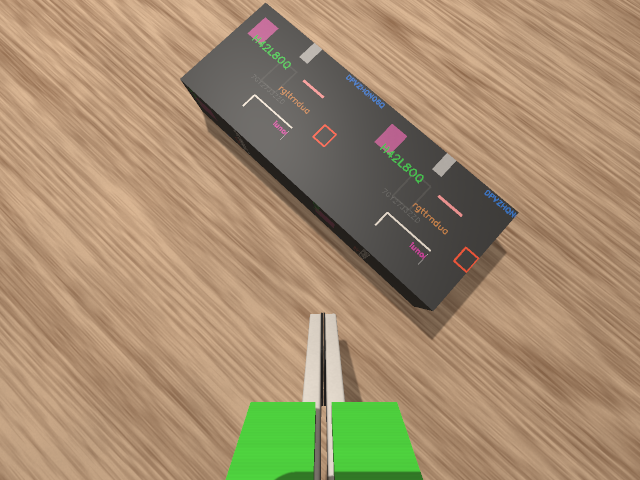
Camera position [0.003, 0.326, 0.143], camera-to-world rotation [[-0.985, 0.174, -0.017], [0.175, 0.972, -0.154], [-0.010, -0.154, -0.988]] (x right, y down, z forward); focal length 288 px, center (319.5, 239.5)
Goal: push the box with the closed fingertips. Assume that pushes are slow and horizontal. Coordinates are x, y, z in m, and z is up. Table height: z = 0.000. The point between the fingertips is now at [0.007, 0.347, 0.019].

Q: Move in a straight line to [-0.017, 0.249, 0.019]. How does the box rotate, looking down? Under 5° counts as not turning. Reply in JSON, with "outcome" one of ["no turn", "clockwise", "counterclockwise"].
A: {"outcome": "no turn"}

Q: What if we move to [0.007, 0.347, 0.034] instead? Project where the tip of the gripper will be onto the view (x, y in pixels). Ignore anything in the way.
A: [323, 343]

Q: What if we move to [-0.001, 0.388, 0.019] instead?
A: [360, 438]

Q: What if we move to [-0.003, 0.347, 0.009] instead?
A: [345, 329]
